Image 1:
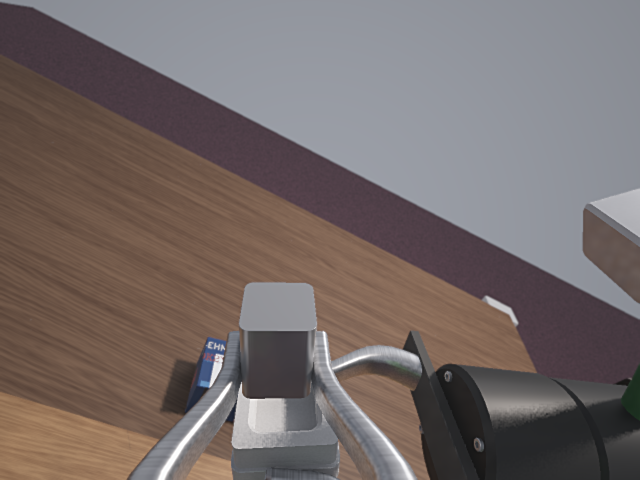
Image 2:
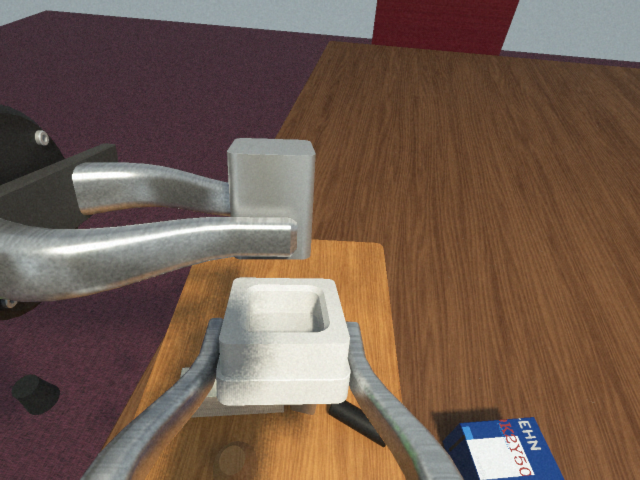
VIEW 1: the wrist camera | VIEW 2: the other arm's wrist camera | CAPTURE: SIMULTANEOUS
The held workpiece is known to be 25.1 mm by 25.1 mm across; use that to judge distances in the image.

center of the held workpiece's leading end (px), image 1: (277, 370)
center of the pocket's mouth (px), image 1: (285, 398)
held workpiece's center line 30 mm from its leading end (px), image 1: (278, 311)
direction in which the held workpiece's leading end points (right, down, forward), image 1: [-0.06, 0.87, 0.49]
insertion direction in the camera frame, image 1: [-0.02, 0.88, 0.48]
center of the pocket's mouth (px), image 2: (285, 306)
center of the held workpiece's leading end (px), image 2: (272, 242)
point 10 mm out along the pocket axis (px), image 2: (286, 282)
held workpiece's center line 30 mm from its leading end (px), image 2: (272, 155)
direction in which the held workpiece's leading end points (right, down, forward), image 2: [-0.04, 0.91, 0.42]
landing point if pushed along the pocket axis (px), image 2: (271, 301)
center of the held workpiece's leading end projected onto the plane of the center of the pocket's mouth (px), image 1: (278, 409)

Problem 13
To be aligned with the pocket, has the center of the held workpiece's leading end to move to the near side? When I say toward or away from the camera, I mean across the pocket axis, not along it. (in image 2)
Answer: yes

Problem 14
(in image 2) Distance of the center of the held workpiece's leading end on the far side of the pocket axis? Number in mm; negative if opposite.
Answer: 3.0

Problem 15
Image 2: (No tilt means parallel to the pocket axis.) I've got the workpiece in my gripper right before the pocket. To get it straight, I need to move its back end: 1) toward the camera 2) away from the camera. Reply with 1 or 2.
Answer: 2

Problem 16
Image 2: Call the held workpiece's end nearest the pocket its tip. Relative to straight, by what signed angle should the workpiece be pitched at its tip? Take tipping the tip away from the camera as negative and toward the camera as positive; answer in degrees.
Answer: +2°

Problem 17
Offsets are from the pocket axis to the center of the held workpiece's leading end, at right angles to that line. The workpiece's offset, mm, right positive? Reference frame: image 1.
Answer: -3.2 mm

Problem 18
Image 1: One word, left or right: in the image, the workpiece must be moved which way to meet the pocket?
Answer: right
